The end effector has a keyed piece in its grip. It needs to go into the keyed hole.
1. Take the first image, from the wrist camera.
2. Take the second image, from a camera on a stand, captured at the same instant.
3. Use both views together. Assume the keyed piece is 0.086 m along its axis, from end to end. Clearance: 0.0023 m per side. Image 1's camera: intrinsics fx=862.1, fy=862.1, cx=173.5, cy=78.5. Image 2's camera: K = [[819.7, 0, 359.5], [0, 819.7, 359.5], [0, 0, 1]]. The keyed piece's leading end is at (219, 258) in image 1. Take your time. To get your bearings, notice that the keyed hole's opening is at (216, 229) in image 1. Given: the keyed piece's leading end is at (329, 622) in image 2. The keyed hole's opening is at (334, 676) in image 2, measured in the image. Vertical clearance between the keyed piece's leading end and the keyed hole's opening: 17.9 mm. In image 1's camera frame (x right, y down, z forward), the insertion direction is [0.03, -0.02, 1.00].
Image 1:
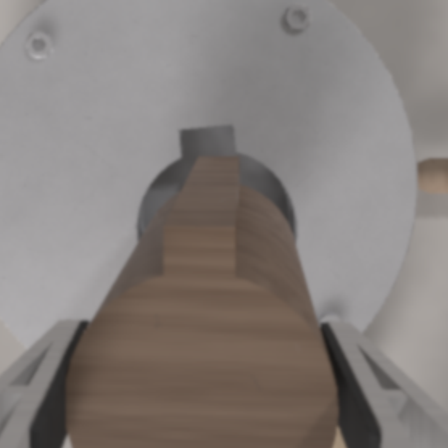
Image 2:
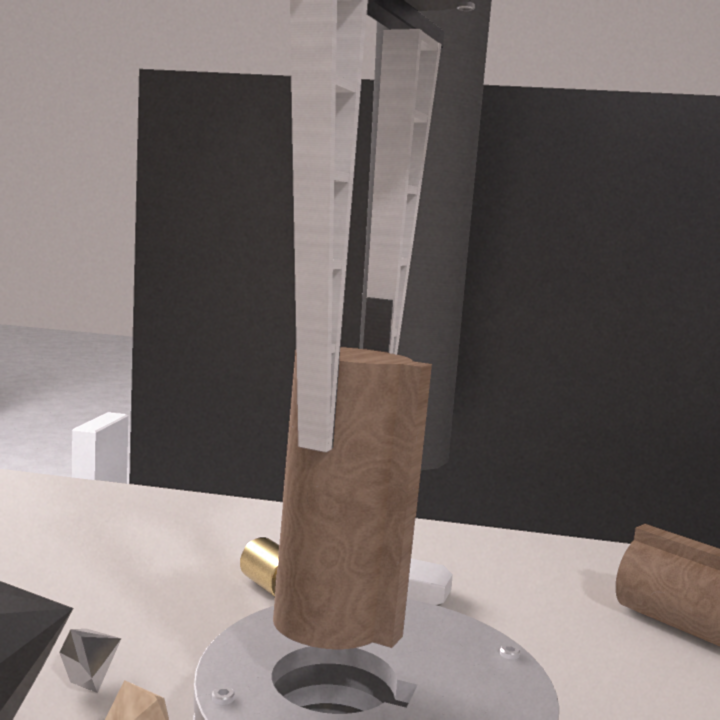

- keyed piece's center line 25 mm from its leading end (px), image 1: (215, 286)
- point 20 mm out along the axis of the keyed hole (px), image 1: (218, 247)
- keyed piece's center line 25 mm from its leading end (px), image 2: (336, 546)
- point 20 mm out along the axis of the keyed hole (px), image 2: (338, 618)
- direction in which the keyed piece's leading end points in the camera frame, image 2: [-0.09, 0.99, 0.12]
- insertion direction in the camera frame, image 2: [-0.07, 0.98, 0.17]
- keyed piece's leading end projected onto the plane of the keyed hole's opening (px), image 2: (325, 674)
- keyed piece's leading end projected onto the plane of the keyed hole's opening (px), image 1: (217, 241)
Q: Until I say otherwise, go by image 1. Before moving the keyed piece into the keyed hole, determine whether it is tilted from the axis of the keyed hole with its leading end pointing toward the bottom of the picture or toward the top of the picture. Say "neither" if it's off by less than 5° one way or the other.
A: neither
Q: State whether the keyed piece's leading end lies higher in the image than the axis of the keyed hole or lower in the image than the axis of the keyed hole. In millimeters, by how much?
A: lower, 3.1 mm
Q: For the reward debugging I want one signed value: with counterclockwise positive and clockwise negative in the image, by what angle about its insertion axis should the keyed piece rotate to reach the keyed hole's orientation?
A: 5.9°
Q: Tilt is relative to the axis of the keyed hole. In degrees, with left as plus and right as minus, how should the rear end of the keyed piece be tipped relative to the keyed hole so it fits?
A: -2.7°
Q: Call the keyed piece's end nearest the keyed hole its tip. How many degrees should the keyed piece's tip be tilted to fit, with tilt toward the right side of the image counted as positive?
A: -2.7°
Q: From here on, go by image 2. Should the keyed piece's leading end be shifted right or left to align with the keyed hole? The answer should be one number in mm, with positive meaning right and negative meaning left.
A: 2.9
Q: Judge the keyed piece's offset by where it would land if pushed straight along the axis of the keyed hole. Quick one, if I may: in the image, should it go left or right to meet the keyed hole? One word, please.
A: right
